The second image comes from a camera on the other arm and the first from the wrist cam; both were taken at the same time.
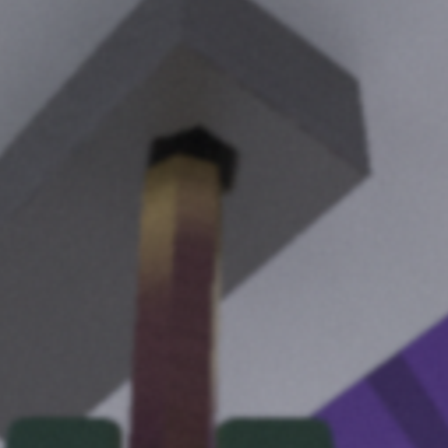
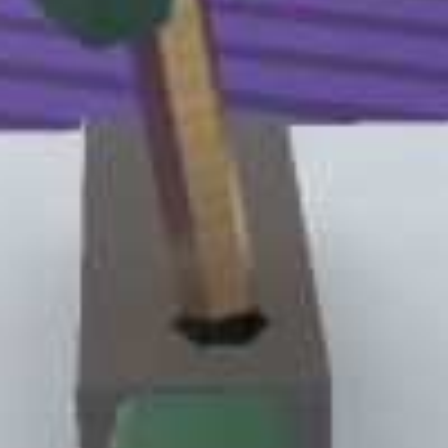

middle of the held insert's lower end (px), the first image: (184,178)
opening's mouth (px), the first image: (192,166)
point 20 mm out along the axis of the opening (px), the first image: (187,271)
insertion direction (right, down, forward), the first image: [0.04, -0.76, 0.65]
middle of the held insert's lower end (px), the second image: (220,308)
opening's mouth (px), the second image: (220,321)
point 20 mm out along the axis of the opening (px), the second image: (216,179)
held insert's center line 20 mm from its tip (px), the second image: (192,157)
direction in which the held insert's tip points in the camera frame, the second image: [0.11, 0.88, 0.45]
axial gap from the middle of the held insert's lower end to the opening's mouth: 1.1 mm
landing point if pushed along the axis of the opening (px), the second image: (220,315)
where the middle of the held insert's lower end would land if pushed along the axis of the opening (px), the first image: (184,173)

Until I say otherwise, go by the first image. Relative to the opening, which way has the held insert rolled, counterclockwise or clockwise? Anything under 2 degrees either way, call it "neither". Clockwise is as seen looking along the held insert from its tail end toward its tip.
counterclockwise

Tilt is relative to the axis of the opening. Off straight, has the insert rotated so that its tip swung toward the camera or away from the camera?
Toward the camera

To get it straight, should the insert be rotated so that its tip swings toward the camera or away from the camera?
Away from the camera

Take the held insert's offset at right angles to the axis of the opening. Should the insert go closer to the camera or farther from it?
Closer

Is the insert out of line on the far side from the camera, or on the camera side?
On the far side from the camera, 1.2 mm.

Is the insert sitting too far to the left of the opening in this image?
Yes

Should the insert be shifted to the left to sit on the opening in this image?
No

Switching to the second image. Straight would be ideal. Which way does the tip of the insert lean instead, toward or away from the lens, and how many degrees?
Toward the lens, 10°

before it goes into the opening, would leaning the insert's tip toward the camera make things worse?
yes
